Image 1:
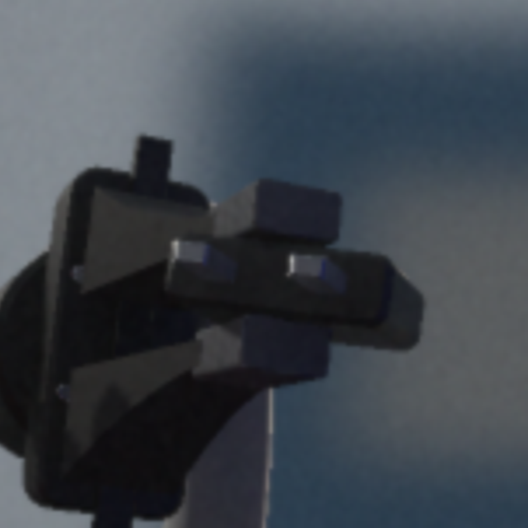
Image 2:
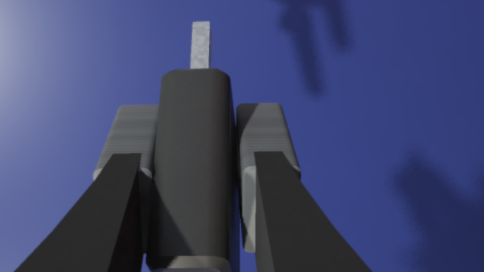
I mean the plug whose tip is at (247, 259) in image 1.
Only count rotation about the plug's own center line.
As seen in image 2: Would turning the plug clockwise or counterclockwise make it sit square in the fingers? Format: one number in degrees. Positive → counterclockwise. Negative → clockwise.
-4.3

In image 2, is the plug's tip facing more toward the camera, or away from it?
away

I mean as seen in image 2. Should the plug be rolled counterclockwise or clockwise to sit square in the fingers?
clockwise
